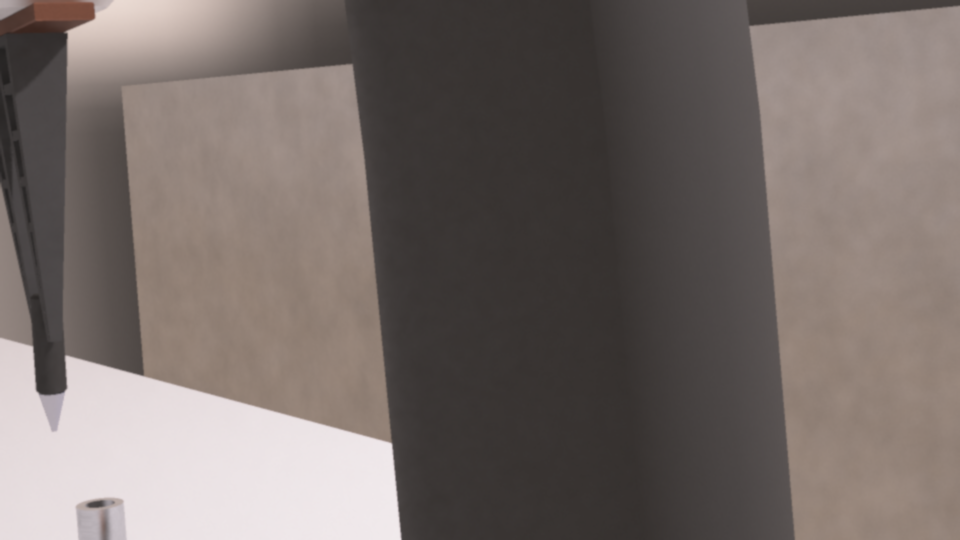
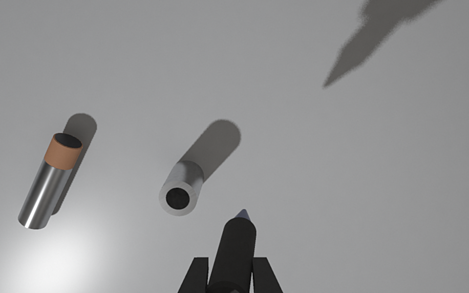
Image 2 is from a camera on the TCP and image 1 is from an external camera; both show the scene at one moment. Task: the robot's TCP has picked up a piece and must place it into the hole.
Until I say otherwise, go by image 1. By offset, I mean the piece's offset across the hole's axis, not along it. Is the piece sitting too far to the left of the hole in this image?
Yes
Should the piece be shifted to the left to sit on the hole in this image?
No
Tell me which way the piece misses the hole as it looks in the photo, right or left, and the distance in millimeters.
Left, 14 millimeters
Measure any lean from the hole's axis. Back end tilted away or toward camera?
toward
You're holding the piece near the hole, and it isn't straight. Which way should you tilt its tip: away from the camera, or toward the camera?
toward
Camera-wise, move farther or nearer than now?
Nearer
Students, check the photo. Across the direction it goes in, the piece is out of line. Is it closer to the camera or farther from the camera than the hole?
Farther
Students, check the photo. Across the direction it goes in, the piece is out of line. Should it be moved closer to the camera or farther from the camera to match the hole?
Closer
